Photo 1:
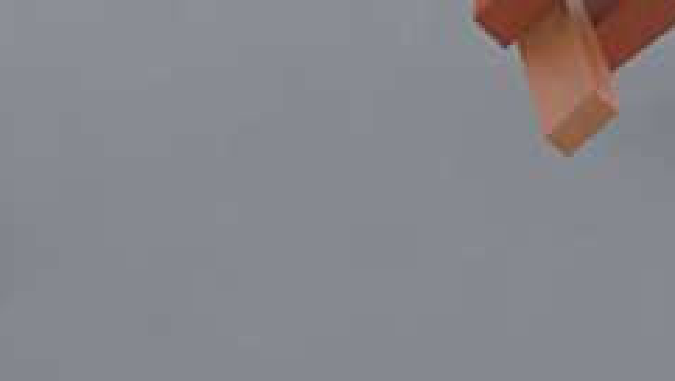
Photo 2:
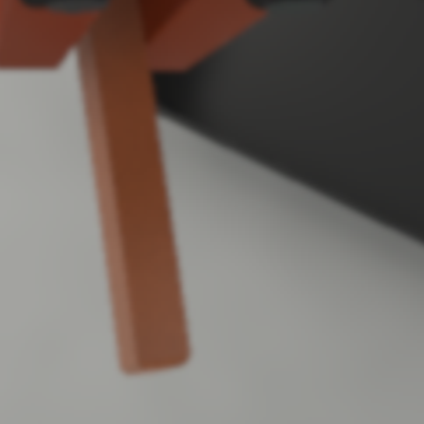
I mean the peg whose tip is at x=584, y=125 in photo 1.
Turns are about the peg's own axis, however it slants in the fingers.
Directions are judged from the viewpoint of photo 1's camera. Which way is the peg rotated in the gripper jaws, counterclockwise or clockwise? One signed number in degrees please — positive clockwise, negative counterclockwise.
-2
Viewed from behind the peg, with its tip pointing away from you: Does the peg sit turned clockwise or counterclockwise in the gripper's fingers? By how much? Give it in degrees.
clockwise, 2 degrees
